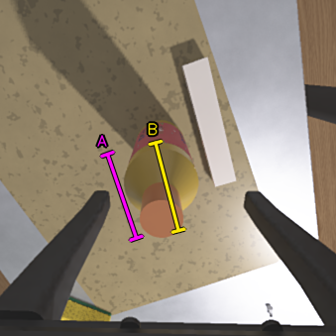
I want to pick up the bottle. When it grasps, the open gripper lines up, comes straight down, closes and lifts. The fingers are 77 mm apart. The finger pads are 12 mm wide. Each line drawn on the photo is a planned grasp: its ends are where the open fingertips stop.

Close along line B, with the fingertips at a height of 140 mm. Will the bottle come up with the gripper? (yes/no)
yes
